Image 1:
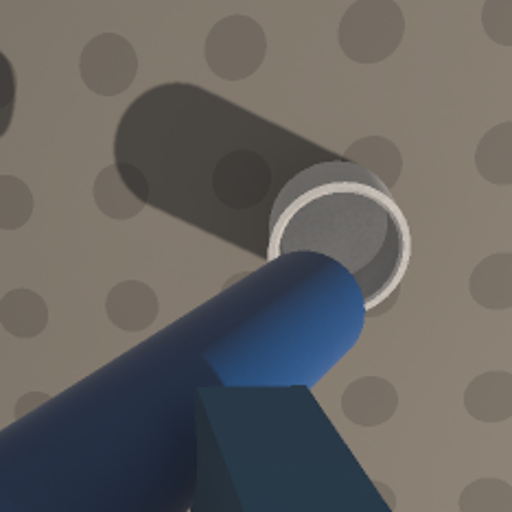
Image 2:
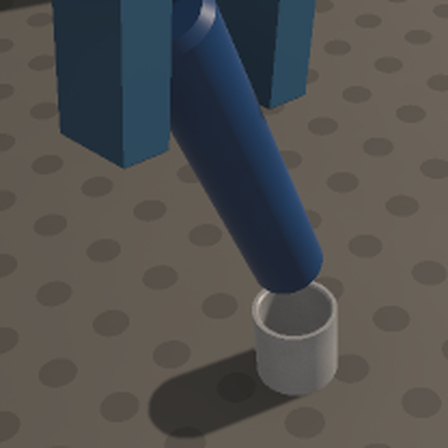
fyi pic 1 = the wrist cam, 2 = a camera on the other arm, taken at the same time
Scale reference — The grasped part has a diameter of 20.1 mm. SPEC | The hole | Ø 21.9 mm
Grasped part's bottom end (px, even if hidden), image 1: (308, 307)
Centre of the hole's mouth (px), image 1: (338, 251)
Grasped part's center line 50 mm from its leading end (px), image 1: (180, 408)
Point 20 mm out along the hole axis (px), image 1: (344, 279)
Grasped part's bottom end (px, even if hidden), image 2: (289, 265)
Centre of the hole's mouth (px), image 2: (294, 308)
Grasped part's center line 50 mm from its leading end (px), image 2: (235, 158)
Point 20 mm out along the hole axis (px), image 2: (292, 259)
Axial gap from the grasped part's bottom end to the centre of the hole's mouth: 23.9 mm
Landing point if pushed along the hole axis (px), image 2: (292, 324)
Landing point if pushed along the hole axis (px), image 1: (304, 271)

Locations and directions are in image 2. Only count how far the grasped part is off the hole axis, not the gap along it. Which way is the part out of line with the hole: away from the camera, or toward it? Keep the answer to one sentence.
It is out of line toward the camera.

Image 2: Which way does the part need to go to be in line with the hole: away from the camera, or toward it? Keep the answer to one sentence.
It needs to go away from the camera.

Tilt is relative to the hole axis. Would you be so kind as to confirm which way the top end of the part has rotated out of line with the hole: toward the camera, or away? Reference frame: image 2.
Toward

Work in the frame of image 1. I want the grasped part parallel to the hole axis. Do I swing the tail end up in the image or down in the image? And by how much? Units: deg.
Up, 1°
